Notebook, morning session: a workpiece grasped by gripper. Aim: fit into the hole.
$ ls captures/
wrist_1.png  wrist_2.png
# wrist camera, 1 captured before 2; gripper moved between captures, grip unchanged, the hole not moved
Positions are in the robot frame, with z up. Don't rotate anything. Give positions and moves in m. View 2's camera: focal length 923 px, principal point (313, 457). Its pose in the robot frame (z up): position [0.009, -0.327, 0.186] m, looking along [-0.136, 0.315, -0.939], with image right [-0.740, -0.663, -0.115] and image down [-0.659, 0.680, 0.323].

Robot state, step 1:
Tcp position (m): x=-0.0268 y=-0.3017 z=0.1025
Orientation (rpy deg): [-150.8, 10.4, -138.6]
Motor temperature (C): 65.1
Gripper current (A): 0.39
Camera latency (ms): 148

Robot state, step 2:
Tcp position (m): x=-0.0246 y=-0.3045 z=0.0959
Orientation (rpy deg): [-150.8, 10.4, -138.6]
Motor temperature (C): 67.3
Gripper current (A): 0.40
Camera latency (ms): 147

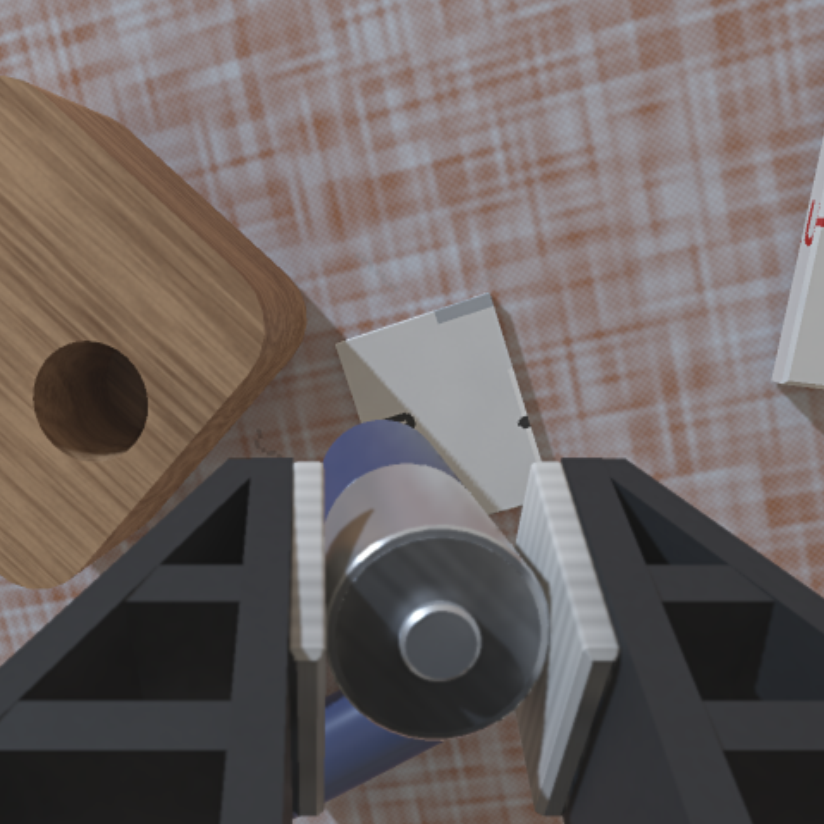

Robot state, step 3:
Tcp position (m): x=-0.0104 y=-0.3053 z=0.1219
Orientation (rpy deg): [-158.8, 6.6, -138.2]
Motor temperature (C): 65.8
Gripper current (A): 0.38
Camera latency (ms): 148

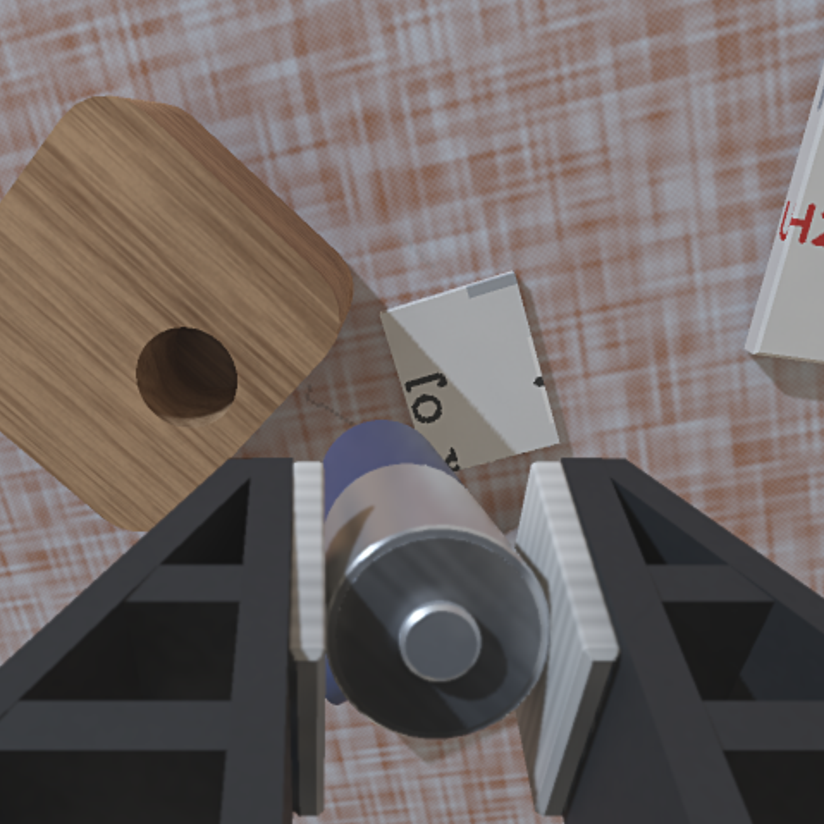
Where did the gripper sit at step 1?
x=-0.0268 y=-0.3017 z=0.1025
